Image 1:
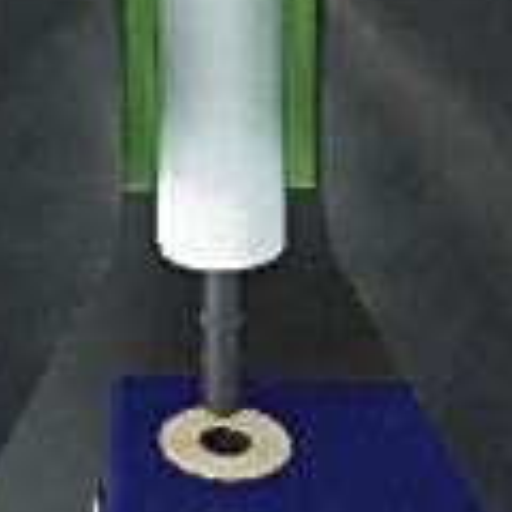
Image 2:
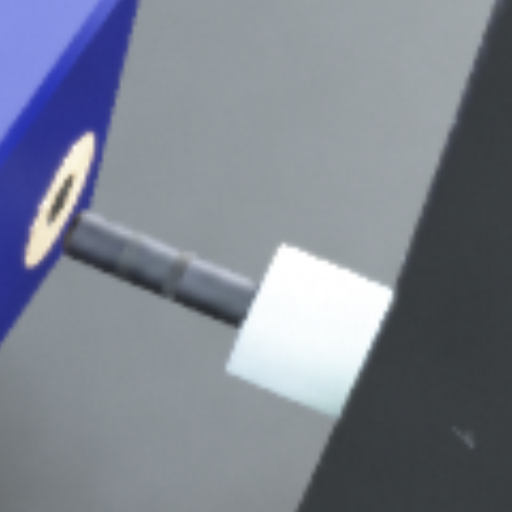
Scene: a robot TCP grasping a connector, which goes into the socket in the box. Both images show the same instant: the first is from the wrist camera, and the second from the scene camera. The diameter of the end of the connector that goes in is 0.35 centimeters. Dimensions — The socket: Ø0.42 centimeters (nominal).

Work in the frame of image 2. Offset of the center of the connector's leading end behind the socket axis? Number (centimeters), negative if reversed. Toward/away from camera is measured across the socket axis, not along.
0.2
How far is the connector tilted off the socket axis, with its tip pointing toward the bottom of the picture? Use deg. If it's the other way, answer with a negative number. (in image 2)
1
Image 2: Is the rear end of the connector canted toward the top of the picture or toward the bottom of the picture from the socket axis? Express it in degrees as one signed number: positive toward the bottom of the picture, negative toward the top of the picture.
-1
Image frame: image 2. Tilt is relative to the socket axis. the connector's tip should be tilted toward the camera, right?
no
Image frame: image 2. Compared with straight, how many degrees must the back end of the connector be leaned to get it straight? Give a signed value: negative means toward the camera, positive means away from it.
-5°
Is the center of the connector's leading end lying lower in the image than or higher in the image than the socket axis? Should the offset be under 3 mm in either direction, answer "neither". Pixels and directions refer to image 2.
neither
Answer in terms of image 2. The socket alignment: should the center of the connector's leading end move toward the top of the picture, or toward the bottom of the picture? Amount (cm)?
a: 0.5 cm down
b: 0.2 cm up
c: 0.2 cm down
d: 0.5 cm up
b
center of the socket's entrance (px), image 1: (225, 441)
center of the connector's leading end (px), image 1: (224, 410)
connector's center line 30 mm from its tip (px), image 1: (220, 43)
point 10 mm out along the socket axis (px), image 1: (234, 324)
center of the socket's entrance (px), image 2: (59, 199)
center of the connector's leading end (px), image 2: (69, 230)
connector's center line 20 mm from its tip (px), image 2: (336, 343)
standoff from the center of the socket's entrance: 0.1 cm
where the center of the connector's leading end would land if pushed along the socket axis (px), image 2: (54, 223)
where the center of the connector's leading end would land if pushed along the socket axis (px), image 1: (223, 423)
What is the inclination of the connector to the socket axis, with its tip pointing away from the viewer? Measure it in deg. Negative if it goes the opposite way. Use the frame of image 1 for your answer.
-3
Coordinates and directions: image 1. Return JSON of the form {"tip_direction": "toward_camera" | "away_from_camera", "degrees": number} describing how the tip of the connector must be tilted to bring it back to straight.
{"tip_direction": "away_from_camera", "degrees": 3}
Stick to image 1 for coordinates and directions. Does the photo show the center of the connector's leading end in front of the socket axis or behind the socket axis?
behind
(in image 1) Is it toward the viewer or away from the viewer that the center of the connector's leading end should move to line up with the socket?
toward
